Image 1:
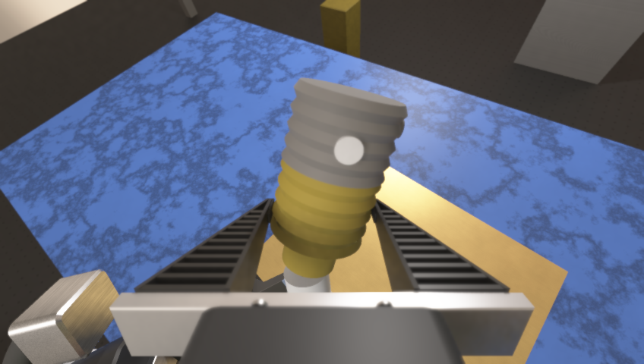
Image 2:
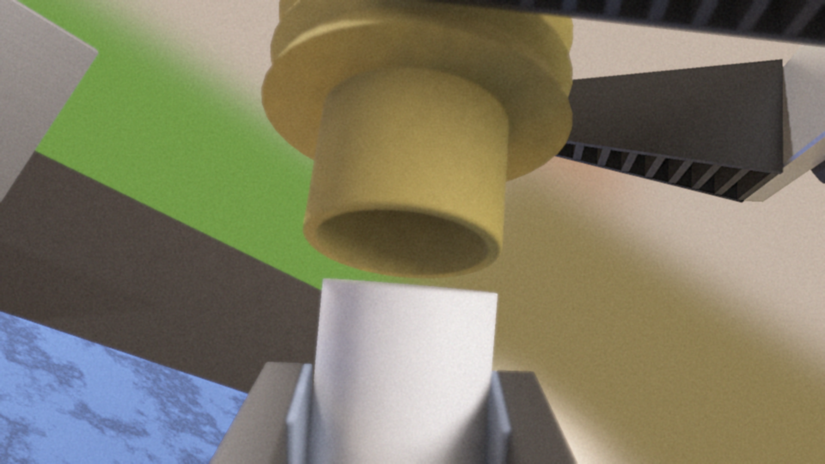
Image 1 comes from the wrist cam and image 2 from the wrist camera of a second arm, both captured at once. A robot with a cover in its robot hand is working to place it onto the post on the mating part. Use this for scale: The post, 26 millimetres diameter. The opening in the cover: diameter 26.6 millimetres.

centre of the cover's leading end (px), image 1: (308,258)
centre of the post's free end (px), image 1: (305,269)
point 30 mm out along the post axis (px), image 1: (298,227)
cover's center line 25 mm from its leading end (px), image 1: (317,222)
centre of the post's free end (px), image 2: (410,286)
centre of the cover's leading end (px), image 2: (401,245)
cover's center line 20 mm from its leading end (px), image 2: (414,132)
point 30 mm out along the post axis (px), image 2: (426,89)
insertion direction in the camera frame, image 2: [-0.08, 0.99, -0.05]
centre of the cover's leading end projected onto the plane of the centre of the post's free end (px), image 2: (398,284)
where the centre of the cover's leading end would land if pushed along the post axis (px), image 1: (309,266)

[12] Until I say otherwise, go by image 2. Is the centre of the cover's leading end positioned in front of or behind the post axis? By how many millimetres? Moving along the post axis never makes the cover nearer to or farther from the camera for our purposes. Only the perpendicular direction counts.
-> 2.5 mm behind

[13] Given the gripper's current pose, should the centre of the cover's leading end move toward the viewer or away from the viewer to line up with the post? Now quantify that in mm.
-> 2.5 mm toward

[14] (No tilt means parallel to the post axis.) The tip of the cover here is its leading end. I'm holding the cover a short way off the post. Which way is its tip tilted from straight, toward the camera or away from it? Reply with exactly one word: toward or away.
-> toward

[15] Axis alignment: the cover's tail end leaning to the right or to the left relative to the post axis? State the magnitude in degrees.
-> 1 degree right

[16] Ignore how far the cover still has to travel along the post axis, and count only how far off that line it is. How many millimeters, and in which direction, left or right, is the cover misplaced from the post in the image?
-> 1.8 mm, left

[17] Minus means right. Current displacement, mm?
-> 1.8 mm
